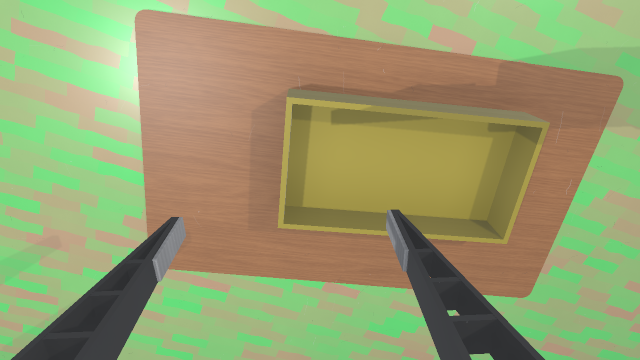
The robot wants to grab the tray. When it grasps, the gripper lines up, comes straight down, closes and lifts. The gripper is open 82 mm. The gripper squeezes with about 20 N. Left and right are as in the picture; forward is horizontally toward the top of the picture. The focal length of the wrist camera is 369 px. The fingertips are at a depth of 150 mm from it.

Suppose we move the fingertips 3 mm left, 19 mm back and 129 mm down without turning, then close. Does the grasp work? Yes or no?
Yes

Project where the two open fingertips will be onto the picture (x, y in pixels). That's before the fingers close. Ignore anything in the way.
[236, 159] and [345, 156]

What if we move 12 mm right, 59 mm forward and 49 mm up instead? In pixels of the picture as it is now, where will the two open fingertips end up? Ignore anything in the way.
[133, 105] and [499, 96]

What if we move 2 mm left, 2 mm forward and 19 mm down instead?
[191, 200] and [373, 194]

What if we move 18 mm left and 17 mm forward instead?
[131, 189] and [344, 182]

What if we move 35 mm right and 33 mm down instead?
[277, 190] and [443, 184]

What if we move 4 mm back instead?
[186, 234] and [385, 227]

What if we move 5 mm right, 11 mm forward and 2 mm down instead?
[193, 199] and [398, 192]

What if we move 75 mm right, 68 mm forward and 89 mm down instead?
[350, 35] and [495, 32]
